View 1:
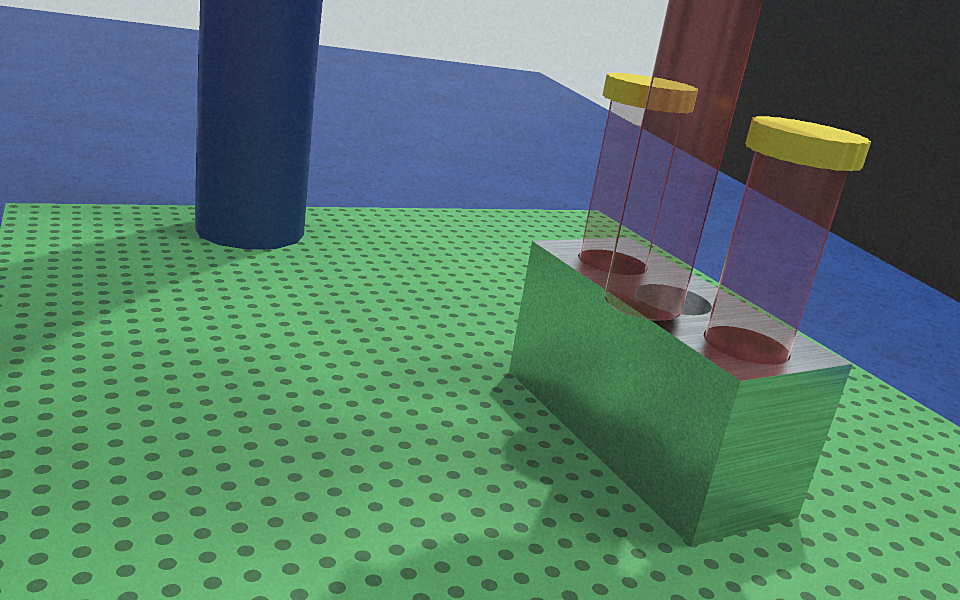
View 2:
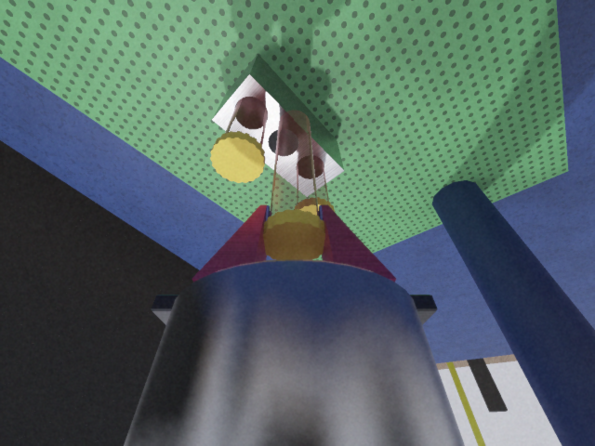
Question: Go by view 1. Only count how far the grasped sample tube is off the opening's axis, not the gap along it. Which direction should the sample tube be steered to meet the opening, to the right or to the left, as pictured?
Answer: It should be steered to the right.

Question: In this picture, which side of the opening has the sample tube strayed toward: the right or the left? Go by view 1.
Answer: It has strayed toward the left.

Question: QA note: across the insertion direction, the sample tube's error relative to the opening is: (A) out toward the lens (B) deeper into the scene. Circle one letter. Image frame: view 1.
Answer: A
